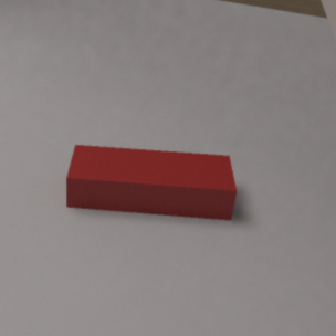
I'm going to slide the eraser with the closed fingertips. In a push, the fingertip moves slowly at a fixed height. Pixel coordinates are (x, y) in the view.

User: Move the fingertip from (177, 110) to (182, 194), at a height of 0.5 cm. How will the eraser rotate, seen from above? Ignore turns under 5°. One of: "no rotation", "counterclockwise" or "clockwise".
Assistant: clockwise
